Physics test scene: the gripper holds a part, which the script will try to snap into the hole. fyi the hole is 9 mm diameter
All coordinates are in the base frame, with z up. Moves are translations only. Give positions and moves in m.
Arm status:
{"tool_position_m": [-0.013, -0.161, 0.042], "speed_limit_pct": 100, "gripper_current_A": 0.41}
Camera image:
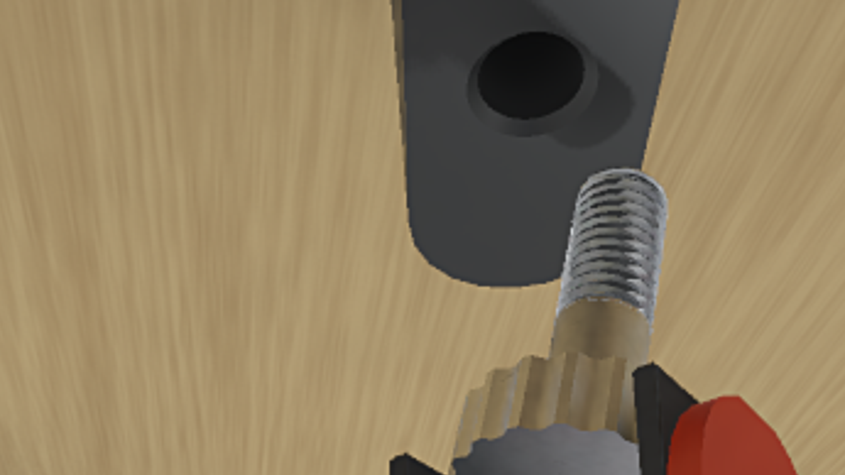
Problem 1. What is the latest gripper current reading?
0.41 A
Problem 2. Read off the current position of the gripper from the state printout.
[-0.013, -0.161, 0.042]
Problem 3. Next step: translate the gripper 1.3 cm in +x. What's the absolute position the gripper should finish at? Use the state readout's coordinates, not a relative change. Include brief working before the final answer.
Now at [-0.013, -0.161, 0.042]
Move by [0.013, 0.000, 0.000]
x: -0.013 + 0.013 = 0.000
y: -0.161 + 0.000 = -0.161
z: 0.042 + 0.000 = 0.042
Final answer: [0.000, -0.161, 0.042]
